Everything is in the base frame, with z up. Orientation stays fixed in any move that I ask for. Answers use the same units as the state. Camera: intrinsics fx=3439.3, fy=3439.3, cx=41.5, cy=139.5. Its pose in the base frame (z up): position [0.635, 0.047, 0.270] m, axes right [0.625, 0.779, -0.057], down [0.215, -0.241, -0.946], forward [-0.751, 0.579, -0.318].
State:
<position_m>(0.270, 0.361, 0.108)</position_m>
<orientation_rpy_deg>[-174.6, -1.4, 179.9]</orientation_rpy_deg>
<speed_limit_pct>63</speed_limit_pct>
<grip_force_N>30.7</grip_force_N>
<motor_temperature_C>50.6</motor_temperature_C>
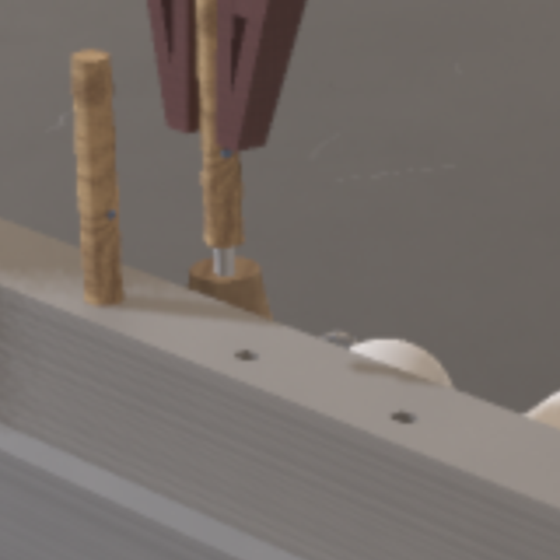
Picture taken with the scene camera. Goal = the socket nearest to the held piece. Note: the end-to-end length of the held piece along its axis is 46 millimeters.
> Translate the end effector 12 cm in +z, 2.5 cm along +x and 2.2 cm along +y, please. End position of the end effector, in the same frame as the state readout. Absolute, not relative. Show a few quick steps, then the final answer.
Now at (0.270, 0.361, 0.108)
Move by (0.025, 0.022, 0.120)
x: 0.270 + 0.025 = 0.295
y: 0.361 + 0.022 = 0.383
z: 0.108 + 0.120 = 0.228
=> (0.295, 0.383, 0.228)
